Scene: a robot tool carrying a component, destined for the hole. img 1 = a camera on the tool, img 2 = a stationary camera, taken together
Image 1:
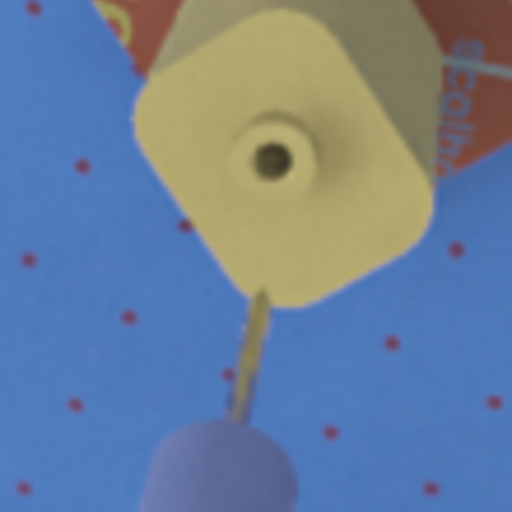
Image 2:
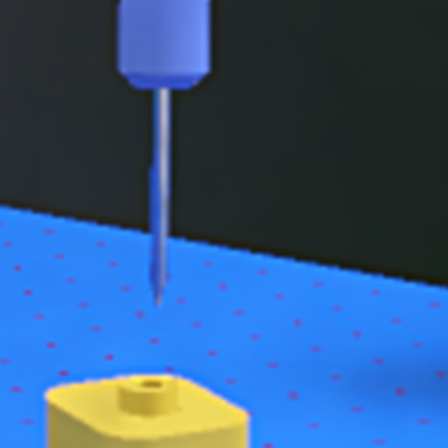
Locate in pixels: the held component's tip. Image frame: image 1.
(263, 288)

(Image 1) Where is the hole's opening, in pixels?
(272, 162)

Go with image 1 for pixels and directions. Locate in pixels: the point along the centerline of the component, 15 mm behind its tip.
(244, 380)

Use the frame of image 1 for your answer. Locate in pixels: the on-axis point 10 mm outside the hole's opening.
(261, 203)

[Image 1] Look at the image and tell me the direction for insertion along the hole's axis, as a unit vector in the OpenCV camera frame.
[0.20, -0.39, 0.90]

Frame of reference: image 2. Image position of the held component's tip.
(157, 306)

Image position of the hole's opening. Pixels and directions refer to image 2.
(148, 383)

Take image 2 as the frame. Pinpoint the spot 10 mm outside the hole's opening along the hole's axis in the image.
(149, 305)

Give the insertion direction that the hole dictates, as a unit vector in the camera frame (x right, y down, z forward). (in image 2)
[-0.01, 0.93, 0.38]

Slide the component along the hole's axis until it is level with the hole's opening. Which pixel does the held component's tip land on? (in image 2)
(157, 364)

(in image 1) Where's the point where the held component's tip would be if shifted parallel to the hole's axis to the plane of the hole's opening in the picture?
(272, 255)

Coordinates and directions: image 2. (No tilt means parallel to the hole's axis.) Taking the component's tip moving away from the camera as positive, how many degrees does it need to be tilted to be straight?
6°

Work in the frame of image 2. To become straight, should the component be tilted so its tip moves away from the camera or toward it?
It should be tilted so its tip moves away from the camera.

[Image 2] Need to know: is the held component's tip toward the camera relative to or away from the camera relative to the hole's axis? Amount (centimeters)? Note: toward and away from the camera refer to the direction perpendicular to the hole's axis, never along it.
0.86 cm away
